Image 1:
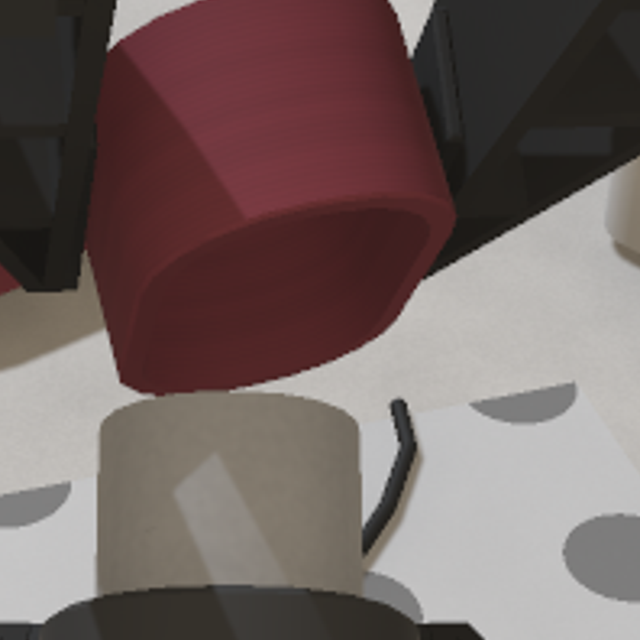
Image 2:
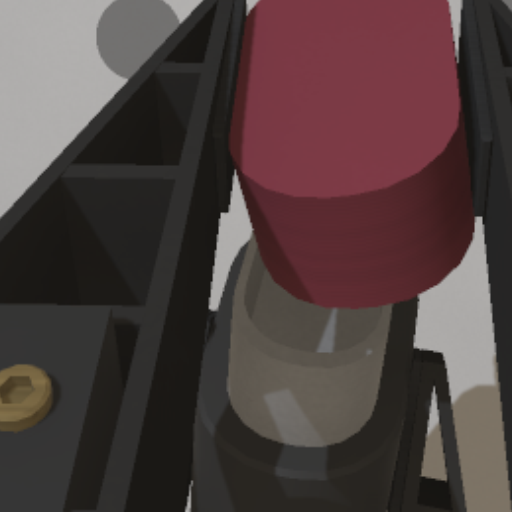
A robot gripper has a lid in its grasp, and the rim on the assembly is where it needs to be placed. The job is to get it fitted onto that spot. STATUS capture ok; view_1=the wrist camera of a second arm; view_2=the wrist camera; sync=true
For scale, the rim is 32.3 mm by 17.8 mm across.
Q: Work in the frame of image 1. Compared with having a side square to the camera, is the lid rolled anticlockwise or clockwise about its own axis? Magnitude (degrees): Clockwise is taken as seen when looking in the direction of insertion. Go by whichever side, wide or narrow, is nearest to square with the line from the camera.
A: 15° anticlockwise

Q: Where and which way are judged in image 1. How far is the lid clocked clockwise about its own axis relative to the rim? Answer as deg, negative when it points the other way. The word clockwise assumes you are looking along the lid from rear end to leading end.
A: -8

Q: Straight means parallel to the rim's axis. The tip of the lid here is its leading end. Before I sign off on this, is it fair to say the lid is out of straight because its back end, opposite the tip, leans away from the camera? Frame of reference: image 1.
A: No

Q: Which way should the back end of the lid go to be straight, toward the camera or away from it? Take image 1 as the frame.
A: Away from the camera, by 4°.

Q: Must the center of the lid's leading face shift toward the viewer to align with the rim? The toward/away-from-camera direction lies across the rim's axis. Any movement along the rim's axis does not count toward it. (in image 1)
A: Yes

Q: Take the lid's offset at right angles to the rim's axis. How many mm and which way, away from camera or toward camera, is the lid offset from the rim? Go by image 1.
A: 1 mm away from the camera.

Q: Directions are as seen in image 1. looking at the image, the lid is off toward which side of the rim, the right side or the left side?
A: the right side

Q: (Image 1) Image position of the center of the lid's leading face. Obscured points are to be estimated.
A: (278, 308)

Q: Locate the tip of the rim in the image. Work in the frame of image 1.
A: (229, 470)

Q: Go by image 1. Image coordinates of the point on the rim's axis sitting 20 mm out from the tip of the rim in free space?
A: (229, 215)

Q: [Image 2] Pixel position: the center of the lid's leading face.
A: (366, 172)

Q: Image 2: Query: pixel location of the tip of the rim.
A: (323, 253)

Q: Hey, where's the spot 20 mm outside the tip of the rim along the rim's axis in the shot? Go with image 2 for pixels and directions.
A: (339, 123)

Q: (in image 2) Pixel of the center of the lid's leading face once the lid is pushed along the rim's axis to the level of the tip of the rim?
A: (355, 253)

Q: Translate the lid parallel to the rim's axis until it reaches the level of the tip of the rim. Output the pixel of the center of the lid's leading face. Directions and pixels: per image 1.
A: (280, 473)
